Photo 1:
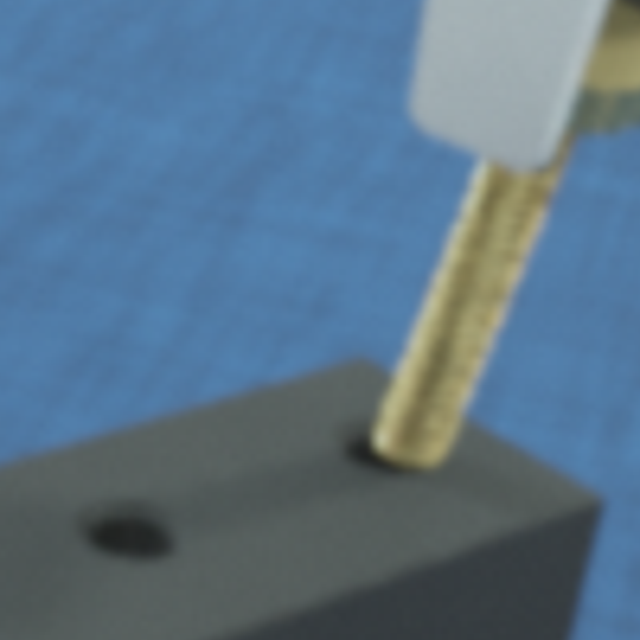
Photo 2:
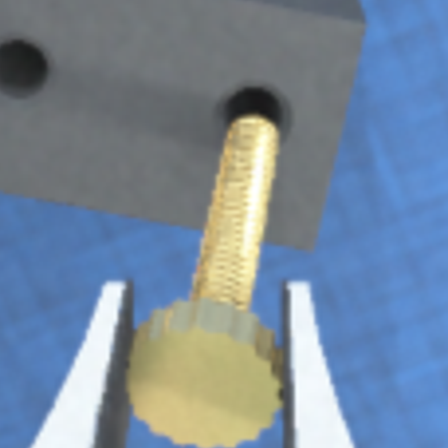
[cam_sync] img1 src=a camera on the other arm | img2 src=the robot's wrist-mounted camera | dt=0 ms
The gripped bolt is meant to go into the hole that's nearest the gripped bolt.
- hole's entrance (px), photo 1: (387, 445)
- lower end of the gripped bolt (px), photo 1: (408, 445)
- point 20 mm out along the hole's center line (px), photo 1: (418, 282)
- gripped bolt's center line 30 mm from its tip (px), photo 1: (495, 233)
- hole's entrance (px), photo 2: (253, 118)
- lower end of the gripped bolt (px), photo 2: (253, 137)
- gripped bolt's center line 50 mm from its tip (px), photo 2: (207, 364)
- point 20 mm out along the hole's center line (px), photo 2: (252, 166)
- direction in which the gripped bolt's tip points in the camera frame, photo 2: [0.11, -0.48, 0.87]
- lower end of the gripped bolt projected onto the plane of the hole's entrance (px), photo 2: (253, 134)
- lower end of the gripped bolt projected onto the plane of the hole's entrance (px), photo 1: (407, 453)
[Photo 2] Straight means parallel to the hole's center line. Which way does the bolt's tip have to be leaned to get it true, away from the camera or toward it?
Away
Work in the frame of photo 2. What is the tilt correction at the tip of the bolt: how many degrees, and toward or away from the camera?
13° away from the camera
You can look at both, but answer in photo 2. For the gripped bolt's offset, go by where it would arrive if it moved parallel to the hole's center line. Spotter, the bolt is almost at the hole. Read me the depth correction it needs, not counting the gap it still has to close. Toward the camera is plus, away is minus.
+2.6 mm
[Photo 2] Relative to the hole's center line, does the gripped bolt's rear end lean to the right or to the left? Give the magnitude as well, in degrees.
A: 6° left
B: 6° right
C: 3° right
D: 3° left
A
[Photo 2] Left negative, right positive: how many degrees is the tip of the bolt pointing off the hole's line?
6°
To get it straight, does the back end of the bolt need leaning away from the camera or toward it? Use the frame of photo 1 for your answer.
Away from the camera
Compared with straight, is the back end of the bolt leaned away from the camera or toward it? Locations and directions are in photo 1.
Toward the camera
